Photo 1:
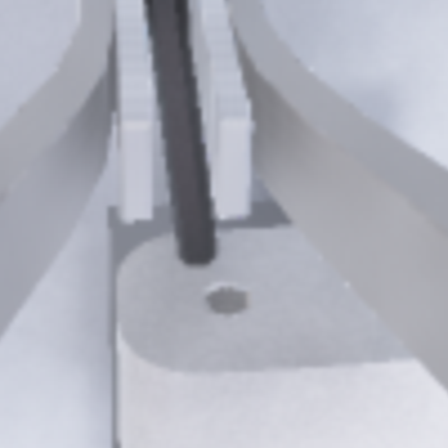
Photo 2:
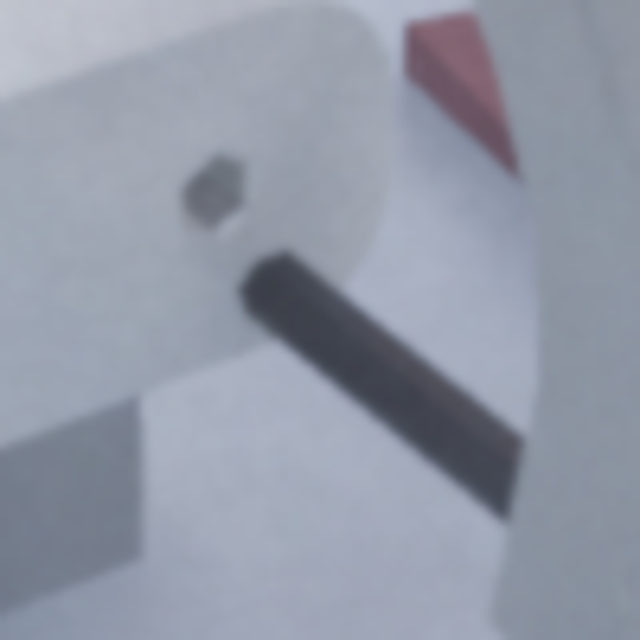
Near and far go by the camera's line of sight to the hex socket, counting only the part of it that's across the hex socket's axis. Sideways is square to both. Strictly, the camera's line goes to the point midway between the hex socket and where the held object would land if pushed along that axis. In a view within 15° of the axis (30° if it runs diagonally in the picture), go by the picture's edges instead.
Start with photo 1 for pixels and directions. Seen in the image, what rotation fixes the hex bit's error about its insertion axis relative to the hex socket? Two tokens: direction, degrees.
clockwise 22
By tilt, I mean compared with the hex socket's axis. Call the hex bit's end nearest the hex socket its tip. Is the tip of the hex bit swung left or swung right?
It's swung right.
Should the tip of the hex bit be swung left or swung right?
It should be swung left.
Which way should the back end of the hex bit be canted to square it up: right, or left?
It should be canted right.
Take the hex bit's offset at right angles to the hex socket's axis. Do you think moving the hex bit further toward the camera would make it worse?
No
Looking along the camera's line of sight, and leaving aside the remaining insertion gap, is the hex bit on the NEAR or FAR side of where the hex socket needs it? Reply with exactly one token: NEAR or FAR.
FAR
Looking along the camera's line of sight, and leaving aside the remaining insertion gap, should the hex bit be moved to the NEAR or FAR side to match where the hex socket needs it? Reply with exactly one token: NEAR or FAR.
NEAR
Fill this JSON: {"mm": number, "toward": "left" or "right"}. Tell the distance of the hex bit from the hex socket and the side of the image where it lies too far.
{"mm": 3.1, "toward": "left"}
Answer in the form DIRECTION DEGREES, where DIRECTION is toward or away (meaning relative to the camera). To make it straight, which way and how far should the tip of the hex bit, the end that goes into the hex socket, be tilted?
away 8
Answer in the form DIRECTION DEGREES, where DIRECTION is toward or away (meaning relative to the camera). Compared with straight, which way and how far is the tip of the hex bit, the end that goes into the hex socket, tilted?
toward 8
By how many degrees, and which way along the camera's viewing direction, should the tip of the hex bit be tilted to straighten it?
8° away from the camera
